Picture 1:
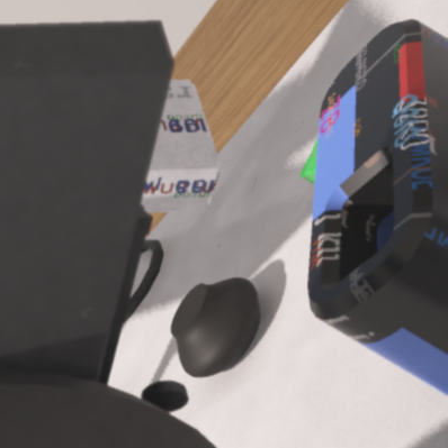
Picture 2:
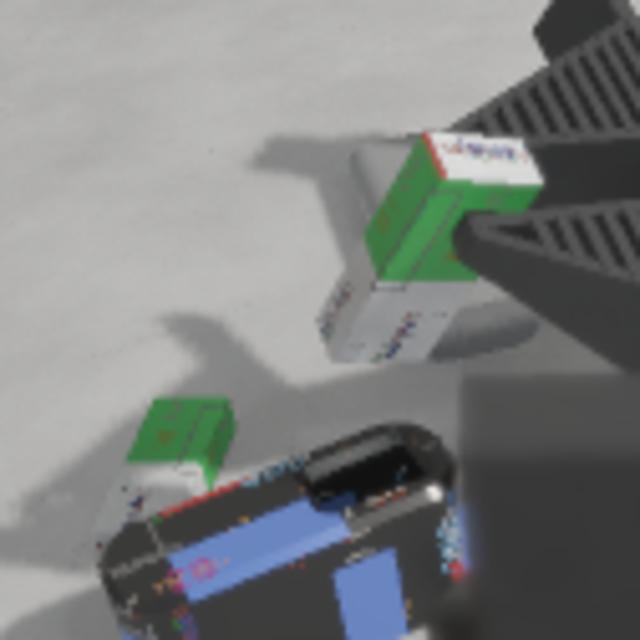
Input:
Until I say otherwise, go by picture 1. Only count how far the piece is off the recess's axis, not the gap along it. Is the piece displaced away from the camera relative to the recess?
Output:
No
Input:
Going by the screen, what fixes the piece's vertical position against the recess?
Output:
Bring it higher
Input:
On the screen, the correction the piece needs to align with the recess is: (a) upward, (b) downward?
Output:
(a) upward
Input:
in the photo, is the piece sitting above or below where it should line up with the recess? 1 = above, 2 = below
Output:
2
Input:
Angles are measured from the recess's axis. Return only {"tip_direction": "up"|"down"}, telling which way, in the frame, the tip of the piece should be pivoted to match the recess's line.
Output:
{"tip_direction": "down"}
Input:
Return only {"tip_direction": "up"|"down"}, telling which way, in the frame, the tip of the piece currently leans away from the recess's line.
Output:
{"tip_direction": "up"}
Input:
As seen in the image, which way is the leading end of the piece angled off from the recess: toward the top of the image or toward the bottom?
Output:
top
